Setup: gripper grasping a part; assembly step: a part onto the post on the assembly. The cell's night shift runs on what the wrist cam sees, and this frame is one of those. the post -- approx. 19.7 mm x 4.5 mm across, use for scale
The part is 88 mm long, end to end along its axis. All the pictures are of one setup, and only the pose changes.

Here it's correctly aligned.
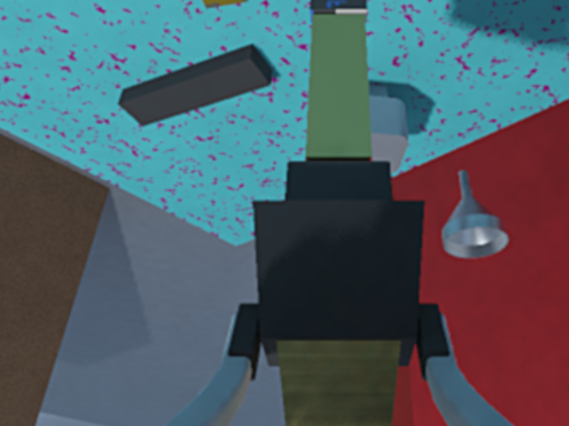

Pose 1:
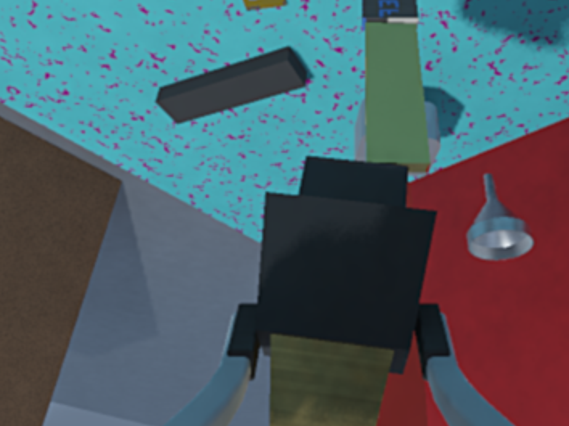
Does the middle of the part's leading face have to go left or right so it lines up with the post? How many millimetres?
12.4 mm right
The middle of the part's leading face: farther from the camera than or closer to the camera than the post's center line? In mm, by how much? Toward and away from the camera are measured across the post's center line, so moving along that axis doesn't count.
8.7 mm closer
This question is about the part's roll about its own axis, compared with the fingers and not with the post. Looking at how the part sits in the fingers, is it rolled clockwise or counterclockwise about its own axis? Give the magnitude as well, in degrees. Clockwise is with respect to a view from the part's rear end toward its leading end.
0°
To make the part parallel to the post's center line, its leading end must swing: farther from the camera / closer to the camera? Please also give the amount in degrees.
1° farther
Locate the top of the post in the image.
(397, 170)
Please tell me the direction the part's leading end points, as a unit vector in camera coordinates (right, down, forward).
[0.13, -0.77, 0.62]

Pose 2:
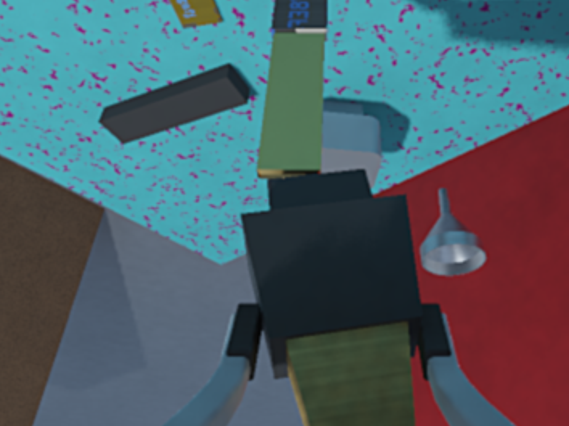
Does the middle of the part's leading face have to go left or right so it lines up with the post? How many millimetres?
8.6 mm left
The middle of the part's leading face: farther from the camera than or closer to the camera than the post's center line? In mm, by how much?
1.2 mm closer
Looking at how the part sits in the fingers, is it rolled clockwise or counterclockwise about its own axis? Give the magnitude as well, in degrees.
1° clockwise
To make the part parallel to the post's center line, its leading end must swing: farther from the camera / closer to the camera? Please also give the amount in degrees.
8° closer
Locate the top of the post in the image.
(288, 176)
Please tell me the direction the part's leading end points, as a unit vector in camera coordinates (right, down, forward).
[-0.16, -0.64, 0.75]

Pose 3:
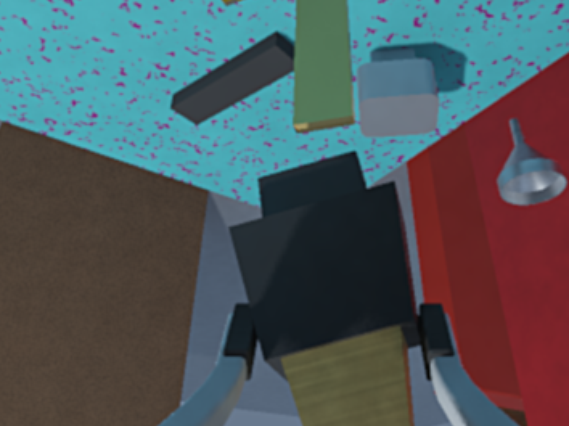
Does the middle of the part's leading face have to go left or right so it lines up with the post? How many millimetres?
3.9 mm right
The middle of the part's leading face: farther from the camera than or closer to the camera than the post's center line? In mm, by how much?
4.4 mm closer
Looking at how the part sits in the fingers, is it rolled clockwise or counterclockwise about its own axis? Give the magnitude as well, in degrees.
12° counterclockwise
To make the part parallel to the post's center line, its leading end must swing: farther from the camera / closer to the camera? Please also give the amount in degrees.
2° closer
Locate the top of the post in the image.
(324, 127)
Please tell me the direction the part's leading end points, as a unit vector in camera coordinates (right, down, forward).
[-0.19, -0.75, 0.63]

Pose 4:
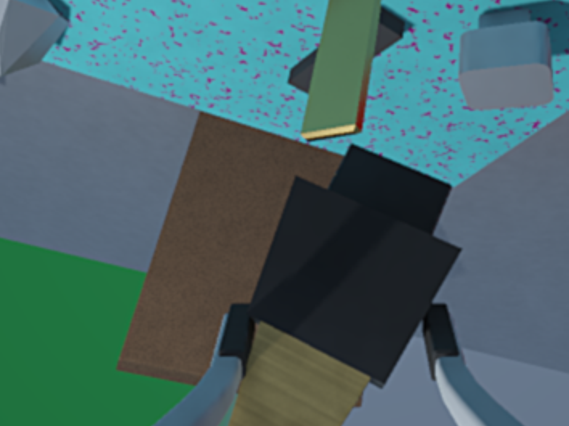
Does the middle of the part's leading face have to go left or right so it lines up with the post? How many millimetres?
21.2 mm left
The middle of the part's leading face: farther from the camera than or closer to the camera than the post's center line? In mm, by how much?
10.7 mm closer
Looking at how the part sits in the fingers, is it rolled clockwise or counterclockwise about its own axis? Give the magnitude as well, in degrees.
2° counterclockwise
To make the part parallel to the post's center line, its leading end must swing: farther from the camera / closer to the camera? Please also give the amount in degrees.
5° farther
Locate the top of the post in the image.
(330, 136)
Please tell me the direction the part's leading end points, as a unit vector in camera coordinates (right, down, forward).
[0.43, -0.80, 0.41]

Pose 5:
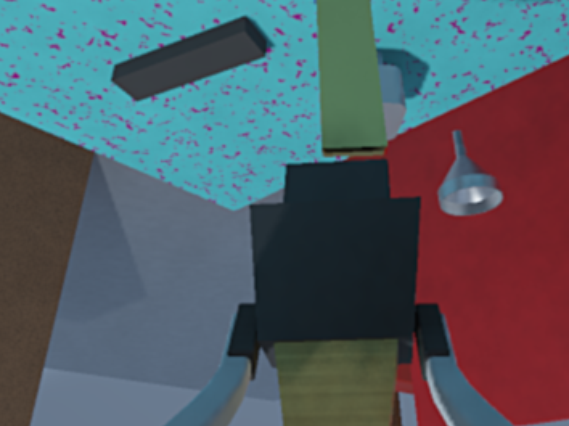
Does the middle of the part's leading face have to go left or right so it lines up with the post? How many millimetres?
5.2 mm right
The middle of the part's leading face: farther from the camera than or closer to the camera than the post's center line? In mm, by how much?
0.7 mm closer
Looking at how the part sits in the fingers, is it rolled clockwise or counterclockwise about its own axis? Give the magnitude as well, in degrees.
5° counterclockwise
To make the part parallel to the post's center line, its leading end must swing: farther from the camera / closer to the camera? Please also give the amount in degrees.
5° closer
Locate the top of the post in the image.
(354, 154)
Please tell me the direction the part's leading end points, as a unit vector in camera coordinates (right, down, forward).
[0.00, -0.76, 0.65]

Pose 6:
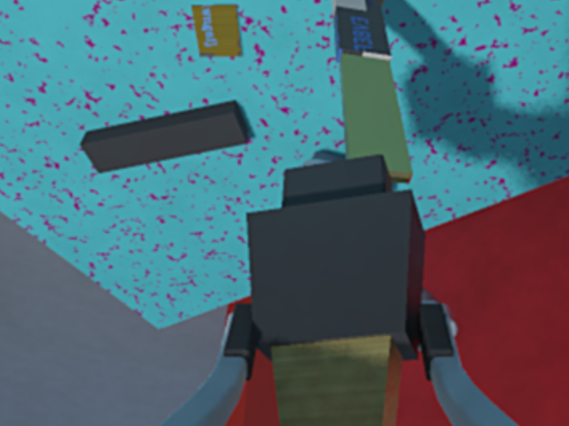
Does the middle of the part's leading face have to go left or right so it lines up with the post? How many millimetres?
12.3 mm right
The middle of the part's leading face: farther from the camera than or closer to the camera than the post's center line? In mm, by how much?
6.5 mm closer
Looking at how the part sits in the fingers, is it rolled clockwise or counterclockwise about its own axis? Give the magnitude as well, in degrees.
15° counterclockwise
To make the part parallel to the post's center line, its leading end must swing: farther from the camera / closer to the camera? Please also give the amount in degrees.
12° farther
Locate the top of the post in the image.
(380, 177)
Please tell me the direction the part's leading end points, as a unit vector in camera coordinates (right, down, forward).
[0.00, -0.76, 0.65]

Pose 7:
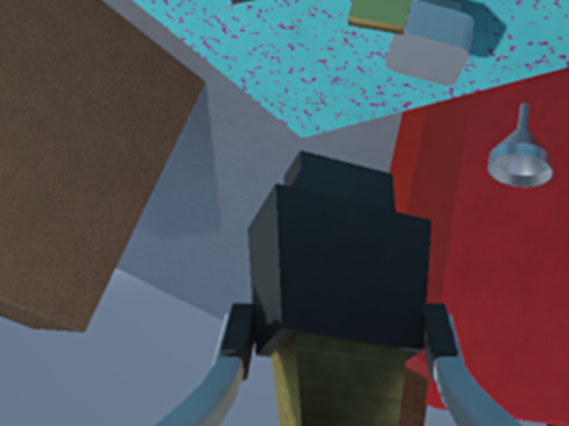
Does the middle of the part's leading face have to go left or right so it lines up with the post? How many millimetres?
1.7 mm left
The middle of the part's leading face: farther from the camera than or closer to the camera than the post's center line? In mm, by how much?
3.5 mm farther
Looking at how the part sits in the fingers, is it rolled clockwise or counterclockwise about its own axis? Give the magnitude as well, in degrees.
23° clockwise
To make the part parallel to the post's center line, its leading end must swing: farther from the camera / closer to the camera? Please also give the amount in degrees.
9° closer
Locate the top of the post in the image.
(375, 28)
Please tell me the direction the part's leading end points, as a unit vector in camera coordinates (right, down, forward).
[0.00, -0.76, 0.65]
